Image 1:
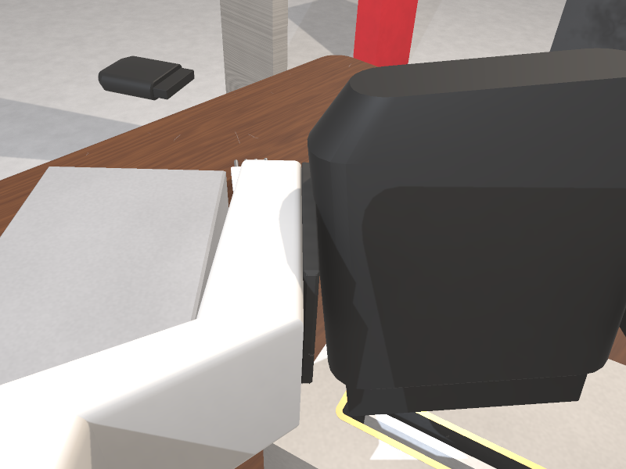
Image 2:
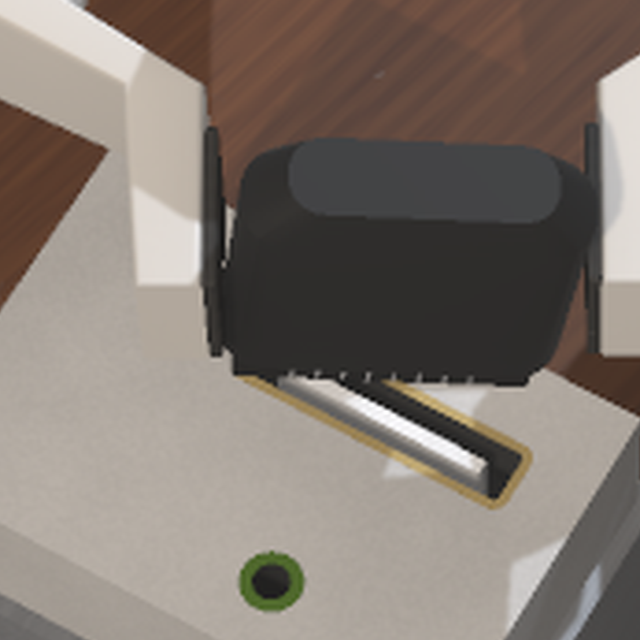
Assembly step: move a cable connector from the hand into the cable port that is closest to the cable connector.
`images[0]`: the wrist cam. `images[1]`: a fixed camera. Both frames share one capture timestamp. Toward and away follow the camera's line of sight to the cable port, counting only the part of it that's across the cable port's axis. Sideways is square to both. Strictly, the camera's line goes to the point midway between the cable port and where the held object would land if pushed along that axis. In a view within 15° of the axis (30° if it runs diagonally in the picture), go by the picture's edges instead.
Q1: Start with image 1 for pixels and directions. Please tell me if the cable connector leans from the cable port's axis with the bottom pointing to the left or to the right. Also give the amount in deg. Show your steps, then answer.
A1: Bottom at [458, 392]
50 mm back along its center line: [496, 74]
If it were straight, that would be at [571, 87]
The difference has a component of 75.9 px to the left
At about 10.78 px/mm, that's 75.9 / 10.78 = 7.0 mm
Its top leans asin(7.0 / 50) = 8° that way, so its bottom points to the right
Answer: right, 8 deg

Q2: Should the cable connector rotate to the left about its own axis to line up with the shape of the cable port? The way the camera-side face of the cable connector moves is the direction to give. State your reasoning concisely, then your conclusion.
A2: Across its bottom, its midline runs from [347, 400] to [571, 385]
Matched to the cable port, that would run from [357, 356] to [580, 436]
So it's rolled about 30° to the right
Answer: yes

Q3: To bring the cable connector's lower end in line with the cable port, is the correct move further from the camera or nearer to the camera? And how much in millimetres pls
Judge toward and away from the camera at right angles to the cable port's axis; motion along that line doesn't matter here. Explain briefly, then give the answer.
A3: Image 1: bottom at [458, 392], cable port at [441, 443]
Image 2: bottom at [379, 357], cable port at [381, 411]
Let g be the gap along the axis, d the offset away from image 1's camera, and s the offset to the right in image 1
s ≈ -0.3 mm
In image 1 it looks 7.9 mm out along the axis: 0.53 g + 0.85 d = 7.9
In image 2 it looks 6.2 mm out along the axis: 0.44 g - 0.76 d + 0.48 s = 6.2
Solving: g = 14.7 mm, d = 0.1 mm
Answer: nearer, 0.1 mm

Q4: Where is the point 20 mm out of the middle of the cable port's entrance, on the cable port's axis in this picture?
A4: [467, 373]

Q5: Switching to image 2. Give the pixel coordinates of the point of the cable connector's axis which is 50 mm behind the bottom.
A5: [424, 181]

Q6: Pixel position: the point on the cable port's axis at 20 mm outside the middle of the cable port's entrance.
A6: [377, 334]

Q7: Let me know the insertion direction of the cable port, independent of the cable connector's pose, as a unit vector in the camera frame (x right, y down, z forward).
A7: [0.04, 0.47, 0.88]

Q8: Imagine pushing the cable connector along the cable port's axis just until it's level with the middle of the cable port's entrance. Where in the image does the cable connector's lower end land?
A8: [382, 414]

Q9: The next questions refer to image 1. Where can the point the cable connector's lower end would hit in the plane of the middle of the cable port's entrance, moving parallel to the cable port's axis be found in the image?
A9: [440, 442]

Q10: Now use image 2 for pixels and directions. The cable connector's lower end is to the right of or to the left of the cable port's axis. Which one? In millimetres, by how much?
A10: right, 0.1 mm
